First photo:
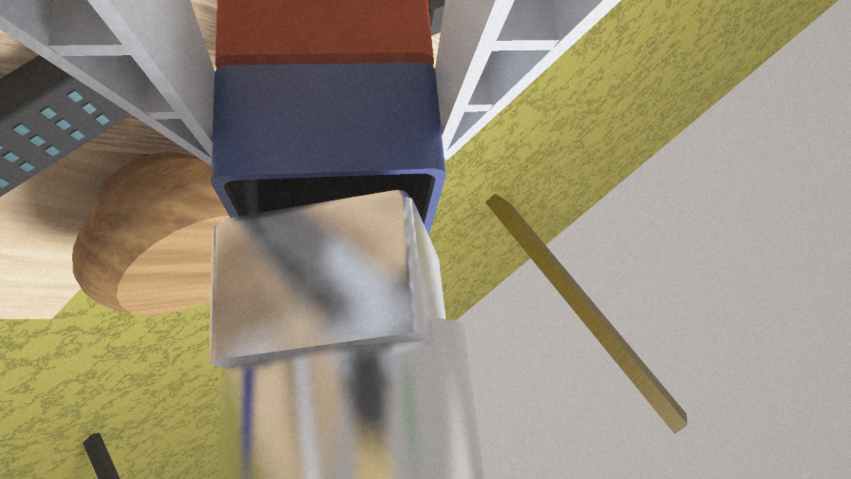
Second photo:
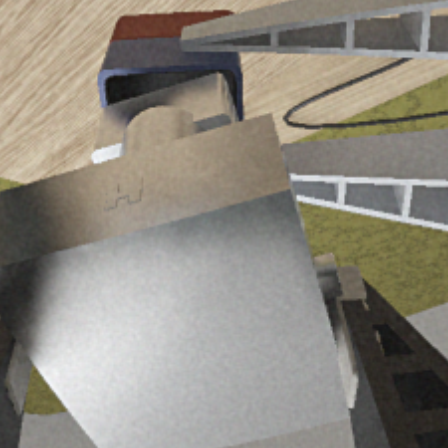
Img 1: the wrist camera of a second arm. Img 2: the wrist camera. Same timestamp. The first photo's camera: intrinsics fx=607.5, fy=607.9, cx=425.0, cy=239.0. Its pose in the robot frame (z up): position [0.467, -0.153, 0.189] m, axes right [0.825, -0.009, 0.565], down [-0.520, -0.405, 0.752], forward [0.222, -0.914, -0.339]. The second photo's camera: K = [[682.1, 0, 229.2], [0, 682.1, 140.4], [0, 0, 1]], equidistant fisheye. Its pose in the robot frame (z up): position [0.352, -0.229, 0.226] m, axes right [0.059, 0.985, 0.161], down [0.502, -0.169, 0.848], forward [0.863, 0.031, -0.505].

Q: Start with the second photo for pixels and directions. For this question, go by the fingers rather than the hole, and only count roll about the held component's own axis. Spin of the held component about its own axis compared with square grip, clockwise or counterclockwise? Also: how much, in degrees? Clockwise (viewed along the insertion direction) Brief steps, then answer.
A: Across its tip, its midline runs from (124, 156) to (237, 123)
Square in the fingers, that would run from (121, 143) to (239, 137)
So it's rolled about 16° counterclockwise
So: 16 degrees counterclockwise
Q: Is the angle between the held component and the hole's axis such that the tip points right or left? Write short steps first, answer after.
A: Tip at (180, 140)
50 mm back along its center line: (183, 307)
If it were straight, that would be at (170, 304)
The difference has a component of 12.5 px right
At about 6.52 px/mm, that's 12.5 / 6.52 = 1.9 mm
Its rear end leans asin(1.9 / 50) = 2° that way, so its tip points left
So: left
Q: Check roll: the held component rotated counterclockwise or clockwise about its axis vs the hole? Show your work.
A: Across its tip, its midline runs from (124, 156) to (237, 123)
Matched to the hole, that would run from (121, 144) to (239, 136)
So it's rolled about 14° counterclockwise
So: counterclockwise
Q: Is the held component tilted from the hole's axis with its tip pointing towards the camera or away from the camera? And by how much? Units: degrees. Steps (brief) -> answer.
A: If it were straight, the held component would be seen about 30° from end-on
It's seen about 31° from end-on
Its rear end leans 31 - 30 = 1° away from the camera, so its tip points towards the camera
So: 1 degree towards
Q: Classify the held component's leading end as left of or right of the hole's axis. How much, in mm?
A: 1.6 mm right
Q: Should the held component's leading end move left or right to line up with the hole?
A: left
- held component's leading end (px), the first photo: (337, 238)
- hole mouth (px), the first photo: (335, 216)
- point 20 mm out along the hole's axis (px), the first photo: (340, 347)
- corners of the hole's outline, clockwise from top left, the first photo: (224, 182), (433, 174), (417, 241), (259, 249)
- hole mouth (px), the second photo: (173, 130)
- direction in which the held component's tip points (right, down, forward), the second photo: [-0.07, -0.51, 0.86]
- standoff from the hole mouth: 4.2 mm
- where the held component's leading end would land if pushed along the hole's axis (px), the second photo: (181, 130)
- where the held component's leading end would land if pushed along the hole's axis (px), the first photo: (336, 212)
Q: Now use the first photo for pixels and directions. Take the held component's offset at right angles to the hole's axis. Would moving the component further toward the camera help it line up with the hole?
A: No
